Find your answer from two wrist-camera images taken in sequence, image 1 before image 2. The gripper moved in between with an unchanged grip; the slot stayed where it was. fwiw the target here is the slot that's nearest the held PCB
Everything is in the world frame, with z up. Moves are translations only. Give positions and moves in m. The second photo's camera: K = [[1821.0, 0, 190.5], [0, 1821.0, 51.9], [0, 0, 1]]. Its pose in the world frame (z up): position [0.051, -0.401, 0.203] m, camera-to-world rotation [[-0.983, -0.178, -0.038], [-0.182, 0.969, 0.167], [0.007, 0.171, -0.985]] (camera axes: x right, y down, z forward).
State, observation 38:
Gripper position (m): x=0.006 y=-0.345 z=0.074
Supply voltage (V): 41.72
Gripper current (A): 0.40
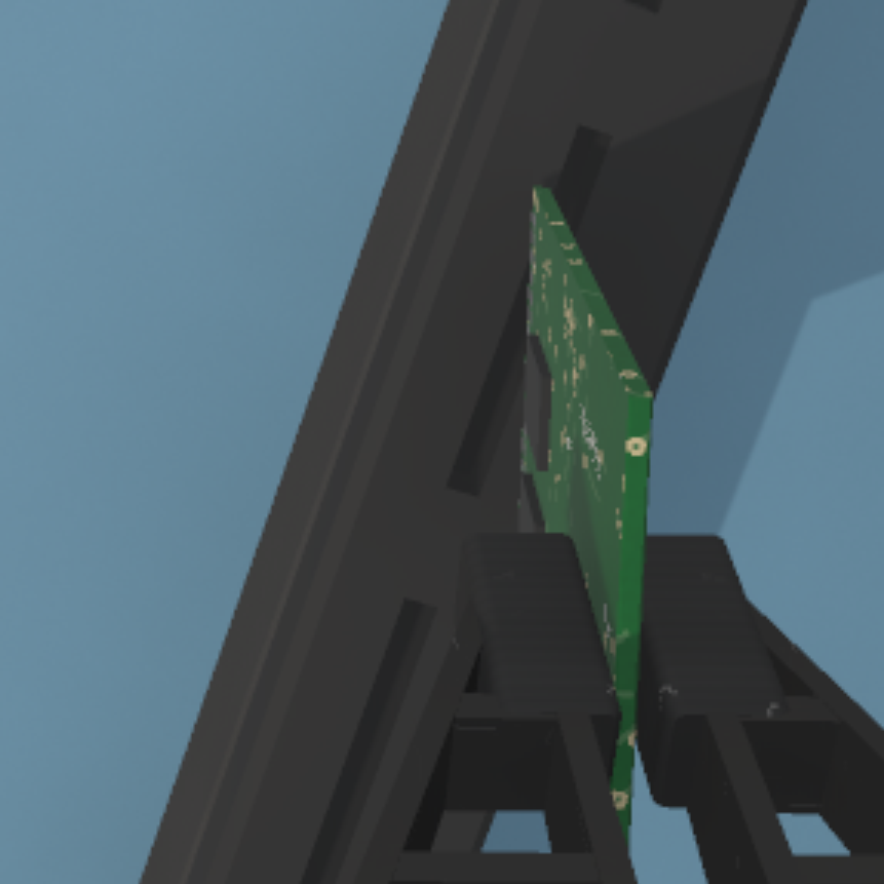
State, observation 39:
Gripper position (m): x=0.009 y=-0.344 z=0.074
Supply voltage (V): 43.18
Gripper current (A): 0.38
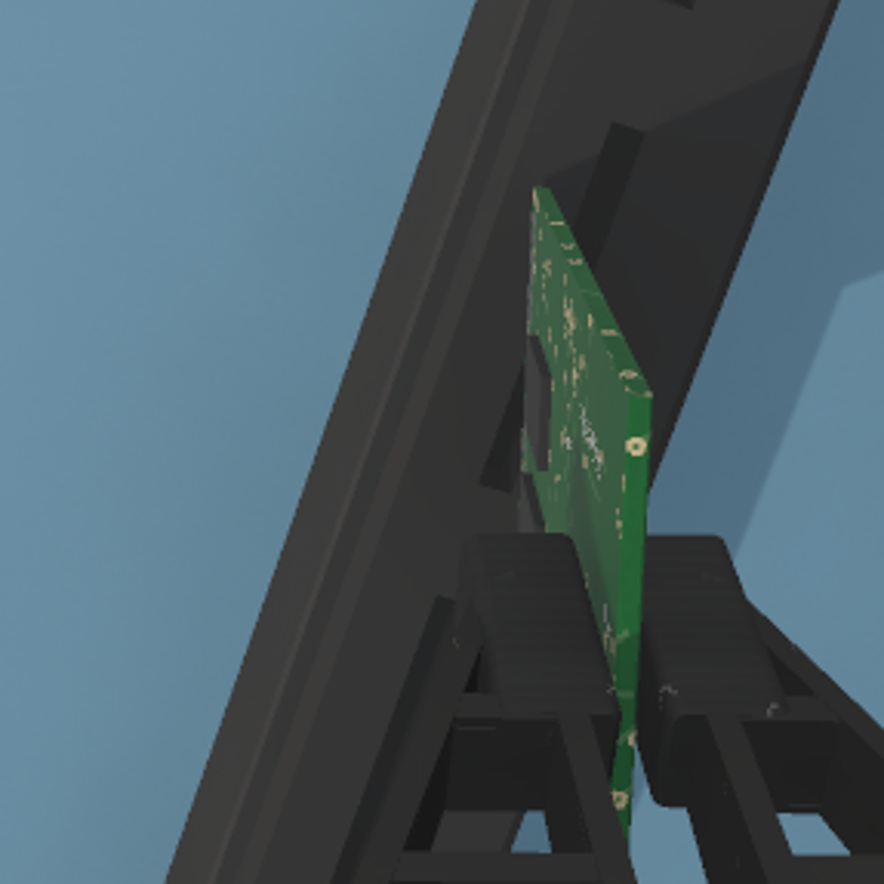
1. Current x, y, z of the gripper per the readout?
x=0.009 y=-0.344 z=0.074

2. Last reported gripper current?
0.38 A

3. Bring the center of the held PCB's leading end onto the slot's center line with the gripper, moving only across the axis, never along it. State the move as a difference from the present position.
x=-0.002 y=-0.006 z=0.000

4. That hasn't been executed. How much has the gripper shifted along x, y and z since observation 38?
x=0.003 y=0.001 z=0.000
